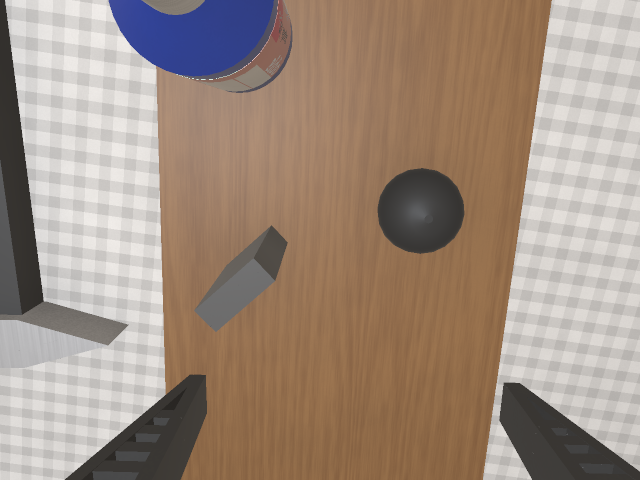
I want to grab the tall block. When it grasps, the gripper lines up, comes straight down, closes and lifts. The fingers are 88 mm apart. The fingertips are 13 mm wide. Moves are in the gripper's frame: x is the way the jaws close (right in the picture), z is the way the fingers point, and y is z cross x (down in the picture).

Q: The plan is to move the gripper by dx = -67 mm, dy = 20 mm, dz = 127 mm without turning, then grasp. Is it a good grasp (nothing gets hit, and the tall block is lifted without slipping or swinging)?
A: No.

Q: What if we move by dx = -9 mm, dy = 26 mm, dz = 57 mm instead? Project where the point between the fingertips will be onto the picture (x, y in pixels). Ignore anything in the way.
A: (321, 380)

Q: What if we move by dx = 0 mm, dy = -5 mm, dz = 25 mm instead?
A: (350, 345)
